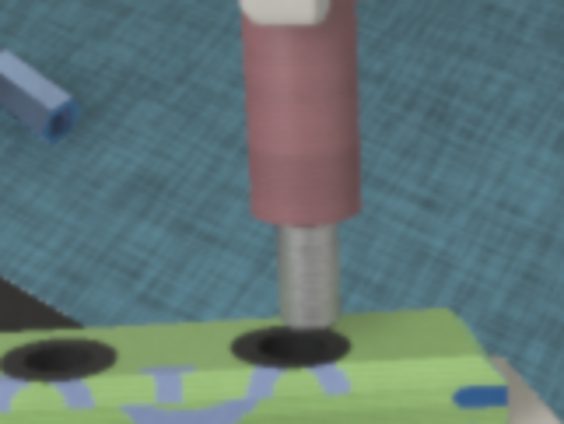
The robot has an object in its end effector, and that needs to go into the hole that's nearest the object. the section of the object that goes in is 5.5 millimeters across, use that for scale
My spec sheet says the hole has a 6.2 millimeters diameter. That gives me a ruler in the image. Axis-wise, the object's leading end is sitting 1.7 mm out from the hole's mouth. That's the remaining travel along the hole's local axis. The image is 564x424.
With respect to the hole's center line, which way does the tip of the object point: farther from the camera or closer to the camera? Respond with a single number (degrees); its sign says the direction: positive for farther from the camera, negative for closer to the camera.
+2
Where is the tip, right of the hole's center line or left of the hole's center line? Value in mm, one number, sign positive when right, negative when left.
+2
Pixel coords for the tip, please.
(310, 325)
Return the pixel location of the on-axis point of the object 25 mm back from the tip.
(299, 52)
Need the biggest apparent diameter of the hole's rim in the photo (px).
69 px
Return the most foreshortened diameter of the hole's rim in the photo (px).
25 px
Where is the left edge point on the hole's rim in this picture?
(255, 347)
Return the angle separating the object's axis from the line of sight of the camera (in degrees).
68°
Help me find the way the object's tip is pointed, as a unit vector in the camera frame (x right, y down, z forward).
[0.07, 0.96, 0.27]
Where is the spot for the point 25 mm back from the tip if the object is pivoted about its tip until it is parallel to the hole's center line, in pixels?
(303, 50)
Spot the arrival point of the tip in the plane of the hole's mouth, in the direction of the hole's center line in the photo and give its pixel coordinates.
(311, 342)
